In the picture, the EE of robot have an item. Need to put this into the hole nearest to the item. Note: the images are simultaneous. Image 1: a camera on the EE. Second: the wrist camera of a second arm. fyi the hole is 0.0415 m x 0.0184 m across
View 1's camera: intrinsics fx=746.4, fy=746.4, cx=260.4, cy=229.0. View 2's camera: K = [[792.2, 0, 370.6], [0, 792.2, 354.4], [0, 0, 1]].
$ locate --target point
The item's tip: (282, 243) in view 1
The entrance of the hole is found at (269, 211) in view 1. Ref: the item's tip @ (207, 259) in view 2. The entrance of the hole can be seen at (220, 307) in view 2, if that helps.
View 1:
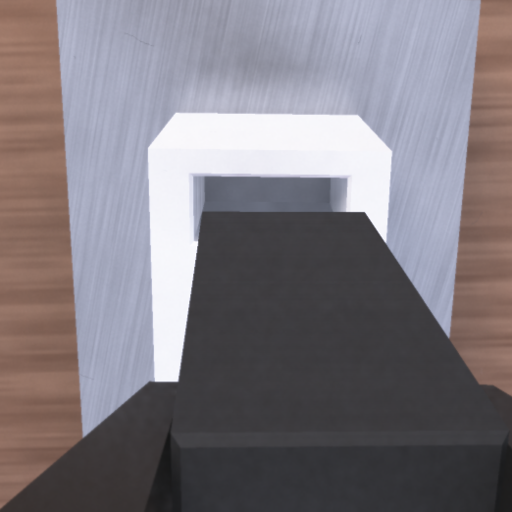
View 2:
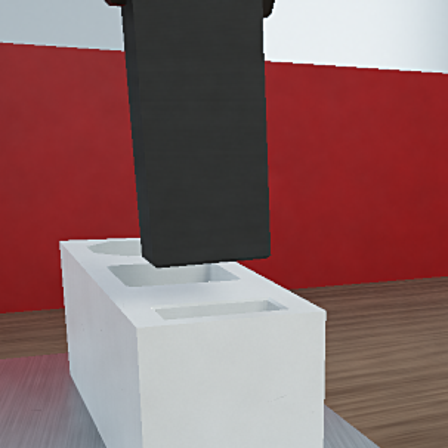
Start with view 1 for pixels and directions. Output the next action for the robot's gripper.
Shift the item 2.7 mm to the left and 4.2 mm toward the viewer. Then slide it straight in.
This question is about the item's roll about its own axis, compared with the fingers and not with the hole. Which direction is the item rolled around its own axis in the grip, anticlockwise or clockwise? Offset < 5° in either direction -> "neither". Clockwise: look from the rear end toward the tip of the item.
neither
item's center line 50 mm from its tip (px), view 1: (300, 323)
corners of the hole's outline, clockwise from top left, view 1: (192, 176), (348, 178), (345, 244), (193, 242)
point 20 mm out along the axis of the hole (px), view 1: (271, 232)
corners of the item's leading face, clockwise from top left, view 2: (146, 260), (252, 251), (266, 258), (156, 268)
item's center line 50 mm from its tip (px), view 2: (198, 106)
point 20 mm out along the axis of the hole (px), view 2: (219, 250)
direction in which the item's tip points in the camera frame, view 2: [-0.01, 0.95, 0.31]
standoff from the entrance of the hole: 16.2 mm
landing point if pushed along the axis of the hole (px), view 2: (208, 305)
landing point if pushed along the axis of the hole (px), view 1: (281, 225)
